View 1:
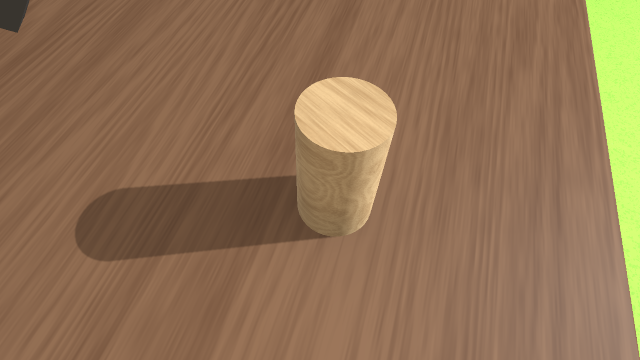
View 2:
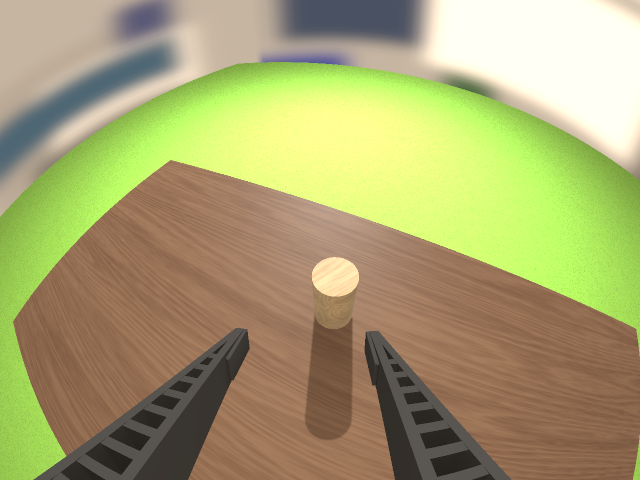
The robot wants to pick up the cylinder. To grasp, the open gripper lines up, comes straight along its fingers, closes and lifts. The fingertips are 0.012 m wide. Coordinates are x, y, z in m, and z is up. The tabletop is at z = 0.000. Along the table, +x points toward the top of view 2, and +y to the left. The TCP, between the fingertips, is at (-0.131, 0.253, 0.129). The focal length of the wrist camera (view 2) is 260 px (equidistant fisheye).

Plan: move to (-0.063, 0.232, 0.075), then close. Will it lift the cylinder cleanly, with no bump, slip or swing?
No

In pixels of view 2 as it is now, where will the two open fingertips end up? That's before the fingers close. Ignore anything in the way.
(301, 283) and (373, 283)

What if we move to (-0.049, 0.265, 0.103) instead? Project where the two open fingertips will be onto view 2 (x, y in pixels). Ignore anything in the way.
(257, 248) and (333, 248)

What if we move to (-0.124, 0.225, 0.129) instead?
(303, 327) and (414, 324)

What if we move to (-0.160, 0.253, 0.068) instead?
(268, 407) and (355, 409)

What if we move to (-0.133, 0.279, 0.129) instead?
(202, 338) and (311, 347)

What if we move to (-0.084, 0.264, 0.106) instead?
(250, 283) and (336, 285)

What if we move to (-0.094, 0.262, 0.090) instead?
(256, 309) and (339, 310)

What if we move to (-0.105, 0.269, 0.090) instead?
(245, 322) and (329, 325)

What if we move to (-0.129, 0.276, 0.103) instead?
(224, 347) and (319, 353)
